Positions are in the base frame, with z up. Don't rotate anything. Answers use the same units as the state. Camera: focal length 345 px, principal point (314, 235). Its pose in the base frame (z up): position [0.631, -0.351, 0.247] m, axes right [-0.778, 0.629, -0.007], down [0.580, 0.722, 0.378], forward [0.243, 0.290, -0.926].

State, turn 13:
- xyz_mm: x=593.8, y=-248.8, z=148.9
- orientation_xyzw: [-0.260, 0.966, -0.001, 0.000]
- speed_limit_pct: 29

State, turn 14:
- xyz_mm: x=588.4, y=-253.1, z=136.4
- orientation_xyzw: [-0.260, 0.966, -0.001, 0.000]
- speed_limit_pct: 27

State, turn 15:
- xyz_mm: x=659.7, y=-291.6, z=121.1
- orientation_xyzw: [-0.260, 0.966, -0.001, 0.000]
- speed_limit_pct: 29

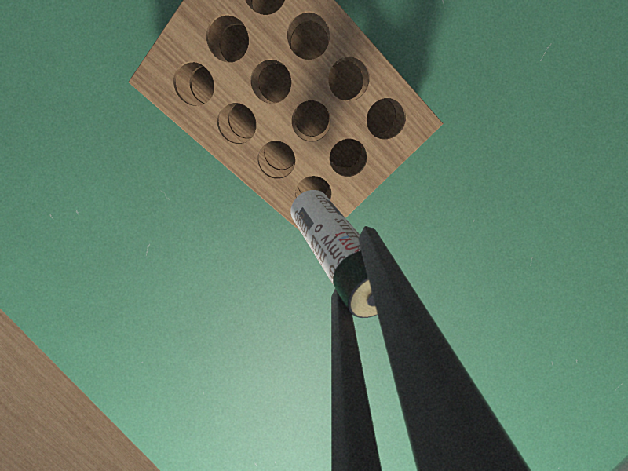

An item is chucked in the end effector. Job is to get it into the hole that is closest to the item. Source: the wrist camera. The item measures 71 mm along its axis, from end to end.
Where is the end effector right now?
x=659.7, y=-291.6, z=121.1
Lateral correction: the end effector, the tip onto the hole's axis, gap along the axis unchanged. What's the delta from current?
x=-1.1, y=1.0, z=0.0
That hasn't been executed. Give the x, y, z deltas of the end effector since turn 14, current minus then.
x=71.3, y=-38.5, z=-15.3
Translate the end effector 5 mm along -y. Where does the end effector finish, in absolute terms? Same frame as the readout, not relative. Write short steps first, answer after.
Now at x=659.7, y=-291.6, z=121.1
Move by x=0.0, y=-5.0, z=0.0
x: 659.7 + 0.0 = 659.7
y: -291.6 - 5.0 = -296.6
z: 121.1 + 0.0 = 121.1
Final answer: x=659.7, y=-296.6, z=121.1
